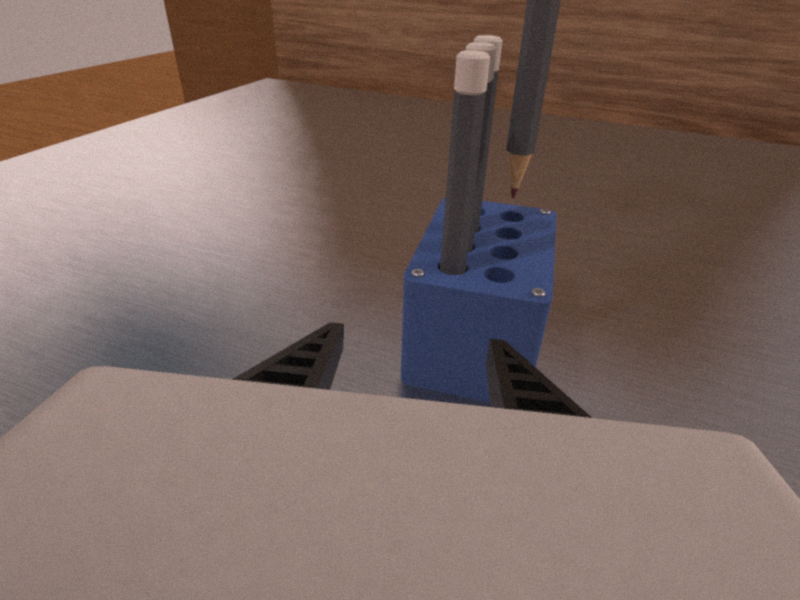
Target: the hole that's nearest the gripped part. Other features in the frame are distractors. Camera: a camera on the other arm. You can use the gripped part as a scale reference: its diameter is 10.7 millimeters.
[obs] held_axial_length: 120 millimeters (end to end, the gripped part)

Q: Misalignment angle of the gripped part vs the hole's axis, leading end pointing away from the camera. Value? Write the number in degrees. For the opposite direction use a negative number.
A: 0
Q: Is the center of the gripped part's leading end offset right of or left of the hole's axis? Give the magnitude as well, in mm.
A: 0.2 mm right
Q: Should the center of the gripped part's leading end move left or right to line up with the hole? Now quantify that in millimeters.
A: 0.2 mm left
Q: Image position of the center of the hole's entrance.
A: (503, 252)
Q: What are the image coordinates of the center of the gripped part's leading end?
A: (512, 197)
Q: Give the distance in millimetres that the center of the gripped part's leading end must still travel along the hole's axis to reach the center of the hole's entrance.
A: 25.3 mm
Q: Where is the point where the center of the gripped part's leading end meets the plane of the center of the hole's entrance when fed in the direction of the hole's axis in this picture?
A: (504, 253)
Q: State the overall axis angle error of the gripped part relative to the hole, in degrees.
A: 0
